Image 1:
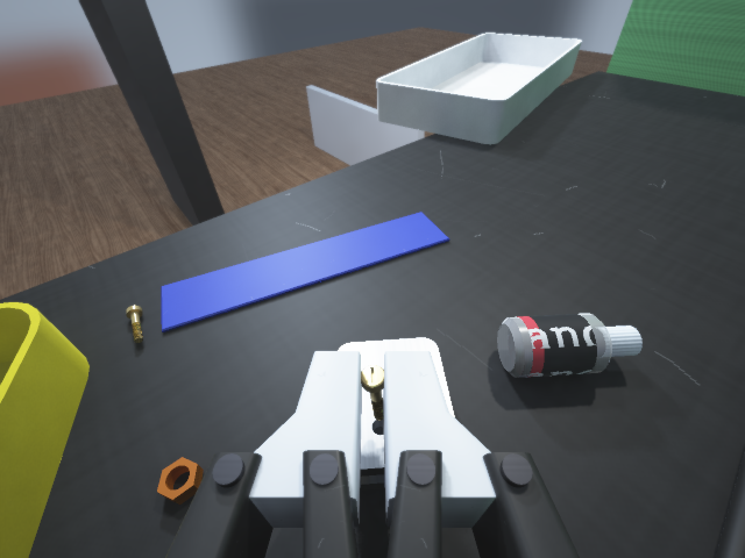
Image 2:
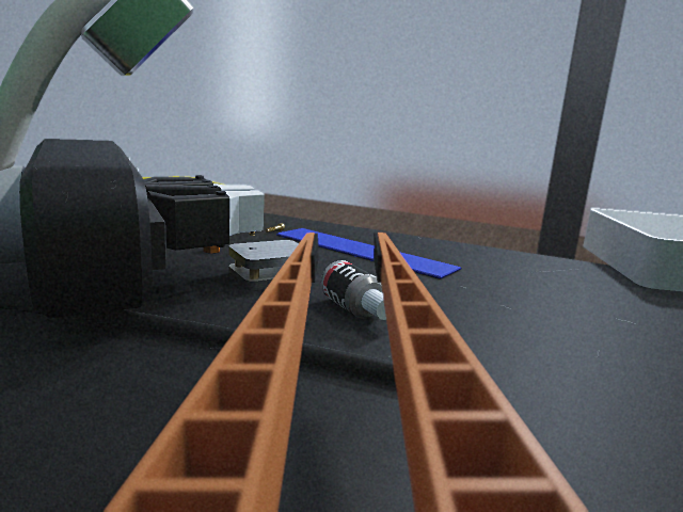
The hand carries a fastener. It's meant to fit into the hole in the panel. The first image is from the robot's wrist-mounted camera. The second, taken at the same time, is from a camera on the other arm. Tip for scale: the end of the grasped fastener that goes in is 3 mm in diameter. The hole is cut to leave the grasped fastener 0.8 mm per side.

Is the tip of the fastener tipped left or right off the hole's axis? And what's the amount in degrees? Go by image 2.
Hard to tell from this view: probably between 31 degrees left and 16 degrees right. I'd look again from closer, or from another side.
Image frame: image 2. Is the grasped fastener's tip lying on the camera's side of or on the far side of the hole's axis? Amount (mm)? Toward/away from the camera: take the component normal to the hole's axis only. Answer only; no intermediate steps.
0 mm
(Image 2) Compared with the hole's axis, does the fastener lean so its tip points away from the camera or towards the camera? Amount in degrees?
Unclear from this view: probably between 18 degrees towards and 29 degrees away. I'd look again from closer, or from another side.
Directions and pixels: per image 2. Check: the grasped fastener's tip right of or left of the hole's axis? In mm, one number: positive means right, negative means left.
0
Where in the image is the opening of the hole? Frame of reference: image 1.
[380, 426]
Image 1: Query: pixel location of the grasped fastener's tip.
[379, 415]
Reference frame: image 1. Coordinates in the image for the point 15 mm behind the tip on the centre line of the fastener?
[374, 384]
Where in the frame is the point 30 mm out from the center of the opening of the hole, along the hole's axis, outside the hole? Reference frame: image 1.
[377, 364]
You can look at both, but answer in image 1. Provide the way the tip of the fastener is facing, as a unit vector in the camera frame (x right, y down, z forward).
[0.10, 0.73, 0.68]
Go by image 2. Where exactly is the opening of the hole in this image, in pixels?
[252, 248]
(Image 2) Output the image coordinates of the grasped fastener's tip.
[252, 235]
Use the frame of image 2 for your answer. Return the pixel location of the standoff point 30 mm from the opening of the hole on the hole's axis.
[253, 193]
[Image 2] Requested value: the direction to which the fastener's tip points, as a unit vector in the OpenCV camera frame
[-0.04, 0.98, 0.21]
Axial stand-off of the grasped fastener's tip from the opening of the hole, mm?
7 mm
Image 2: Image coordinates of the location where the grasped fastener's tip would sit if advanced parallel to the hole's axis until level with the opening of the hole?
[251, 248]
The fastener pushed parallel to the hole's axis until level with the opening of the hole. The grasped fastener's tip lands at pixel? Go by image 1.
[380, 428]
